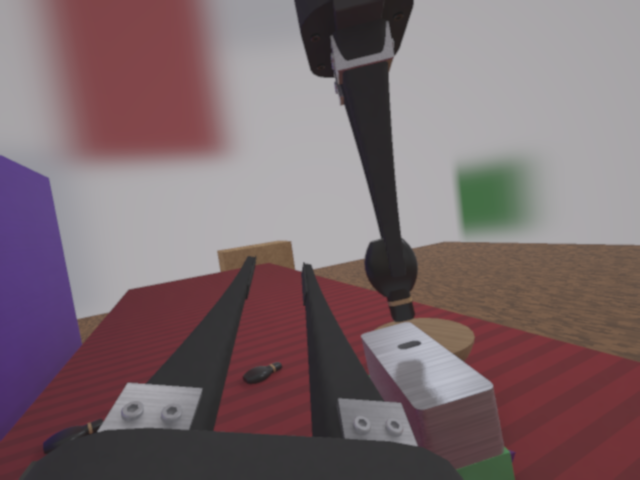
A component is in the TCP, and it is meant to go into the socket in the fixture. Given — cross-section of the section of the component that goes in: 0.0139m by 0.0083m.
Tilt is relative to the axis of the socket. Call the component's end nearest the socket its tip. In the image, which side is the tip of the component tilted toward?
Right
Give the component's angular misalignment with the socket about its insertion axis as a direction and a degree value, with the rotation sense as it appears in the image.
clockwise 13 deg
